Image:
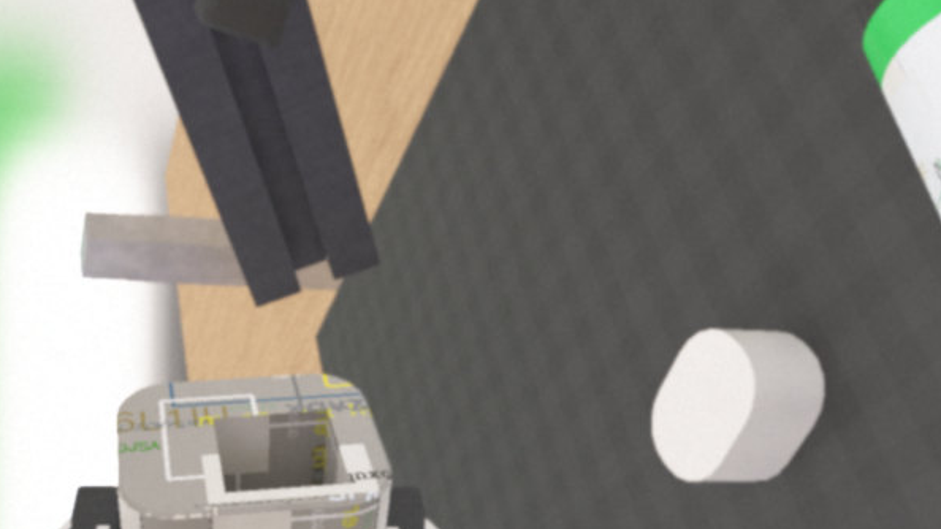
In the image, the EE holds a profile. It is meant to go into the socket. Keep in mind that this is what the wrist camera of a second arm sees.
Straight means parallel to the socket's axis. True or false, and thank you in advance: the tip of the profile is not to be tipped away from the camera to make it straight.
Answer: True

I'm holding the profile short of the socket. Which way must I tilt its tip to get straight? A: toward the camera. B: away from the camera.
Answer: A

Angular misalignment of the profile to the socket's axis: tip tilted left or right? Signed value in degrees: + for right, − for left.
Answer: 18

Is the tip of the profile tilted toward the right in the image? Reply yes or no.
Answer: yes

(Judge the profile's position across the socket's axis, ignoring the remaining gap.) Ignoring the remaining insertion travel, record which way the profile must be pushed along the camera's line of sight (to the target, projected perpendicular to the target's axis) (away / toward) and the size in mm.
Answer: Away, 0.7 mm

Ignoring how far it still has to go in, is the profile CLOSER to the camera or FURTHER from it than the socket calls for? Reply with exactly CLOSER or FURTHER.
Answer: CLOSER

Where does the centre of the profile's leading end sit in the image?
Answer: (306, 250)

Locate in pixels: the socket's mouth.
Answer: (278, 449)

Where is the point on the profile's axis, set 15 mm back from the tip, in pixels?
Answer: (269, 142)

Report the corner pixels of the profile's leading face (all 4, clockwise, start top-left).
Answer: (239, 237), (352, 196), (380, 264), (256, 308)

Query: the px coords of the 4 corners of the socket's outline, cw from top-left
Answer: (212, 417), (327, 410), (351, 483), (224, 493)

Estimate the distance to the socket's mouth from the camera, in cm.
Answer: 14.0 cm

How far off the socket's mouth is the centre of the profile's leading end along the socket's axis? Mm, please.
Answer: 31.0 mm

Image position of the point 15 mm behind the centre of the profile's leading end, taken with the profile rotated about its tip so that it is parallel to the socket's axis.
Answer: (311, 126)

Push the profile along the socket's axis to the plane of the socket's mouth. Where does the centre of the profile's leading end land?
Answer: (296, 453)

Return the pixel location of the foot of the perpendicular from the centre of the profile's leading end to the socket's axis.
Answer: (285, 246)
